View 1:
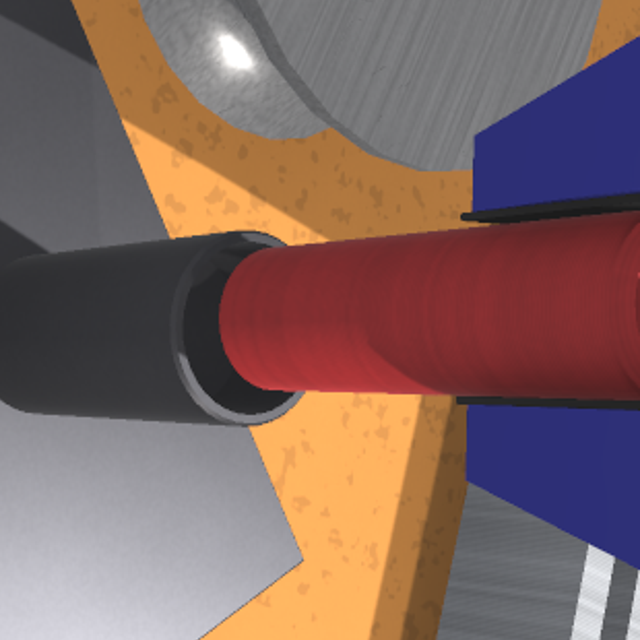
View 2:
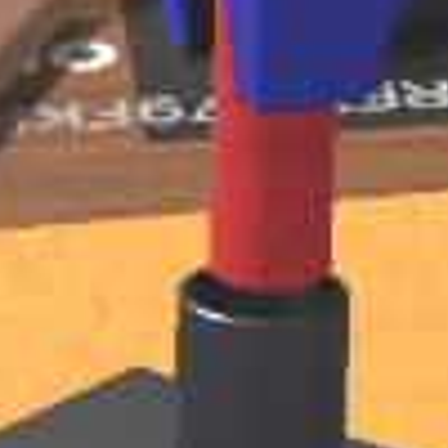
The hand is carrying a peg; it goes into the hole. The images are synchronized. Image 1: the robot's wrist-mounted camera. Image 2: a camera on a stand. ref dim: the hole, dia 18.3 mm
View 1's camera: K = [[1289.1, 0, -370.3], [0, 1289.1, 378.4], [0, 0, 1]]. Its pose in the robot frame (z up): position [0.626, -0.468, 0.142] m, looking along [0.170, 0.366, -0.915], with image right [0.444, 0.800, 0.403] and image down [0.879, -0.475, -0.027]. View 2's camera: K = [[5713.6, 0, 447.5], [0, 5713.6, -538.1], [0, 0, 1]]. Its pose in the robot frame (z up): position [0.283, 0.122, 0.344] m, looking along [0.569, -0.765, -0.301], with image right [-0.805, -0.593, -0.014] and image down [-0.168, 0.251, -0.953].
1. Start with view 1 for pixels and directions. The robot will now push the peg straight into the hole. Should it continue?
Yes. It's lined up and straight, so slide it straight in.
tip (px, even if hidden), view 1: (266, 319)
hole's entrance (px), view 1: (251, 328)
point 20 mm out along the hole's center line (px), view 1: (425, 323)
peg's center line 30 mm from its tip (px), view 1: (559, 308)
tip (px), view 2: (268, 274)
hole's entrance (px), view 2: (263, 289)
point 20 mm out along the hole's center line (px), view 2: (268, 131)
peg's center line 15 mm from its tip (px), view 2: (272, 156)
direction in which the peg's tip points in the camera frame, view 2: [-0.04, 0.97, 0.23]
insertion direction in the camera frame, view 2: [-0.04, 0.97, 0.24]
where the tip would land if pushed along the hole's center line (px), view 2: (268, 291)
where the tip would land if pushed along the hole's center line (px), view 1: (250, 319)
